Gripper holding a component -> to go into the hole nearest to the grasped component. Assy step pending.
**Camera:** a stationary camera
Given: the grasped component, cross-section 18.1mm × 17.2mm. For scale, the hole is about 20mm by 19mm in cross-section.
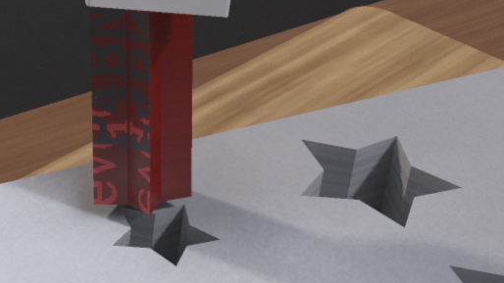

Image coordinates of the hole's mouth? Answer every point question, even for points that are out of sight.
[162, 232]
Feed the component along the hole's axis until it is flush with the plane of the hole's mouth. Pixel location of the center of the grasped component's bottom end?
[139, 203]
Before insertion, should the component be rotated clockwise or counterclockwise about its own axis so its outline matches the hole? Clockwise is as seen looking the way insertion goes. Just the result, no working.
counterclockwise
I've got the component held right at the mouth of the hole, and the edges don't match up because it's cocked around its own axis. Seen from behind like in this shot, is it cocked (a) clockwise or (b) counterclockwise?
a
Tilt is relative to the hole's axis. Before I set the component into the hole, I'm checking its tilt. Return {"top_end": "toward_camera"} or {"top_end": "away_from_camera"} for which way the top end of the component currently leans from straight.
{"top_end": "away_from_camera"}
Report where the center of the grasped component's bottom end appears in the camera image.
[140, 194]
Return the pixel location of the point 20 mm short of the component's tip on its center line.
[139, 91]
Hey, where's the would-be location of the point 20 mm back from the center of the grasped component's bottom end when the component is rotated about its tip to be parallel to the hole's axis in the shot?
[150, 100]
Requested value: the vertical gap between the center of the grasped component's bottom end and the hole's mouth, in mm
2.0
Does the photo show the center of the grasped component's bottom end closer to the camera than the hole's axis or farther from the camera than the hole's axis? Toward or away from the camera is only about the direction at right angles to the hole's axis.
farther
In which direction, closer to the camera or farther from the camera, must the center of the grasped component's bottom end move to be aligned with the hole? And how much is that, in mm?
8.5 mm closer
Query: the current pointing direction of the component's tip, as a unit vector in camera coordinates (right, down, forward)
[-0.02, 0.91, 0.41]
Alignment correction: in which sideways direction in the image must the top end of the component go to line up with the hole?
Right
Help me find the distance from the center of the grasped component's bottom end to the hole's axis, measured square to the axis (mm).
9.8
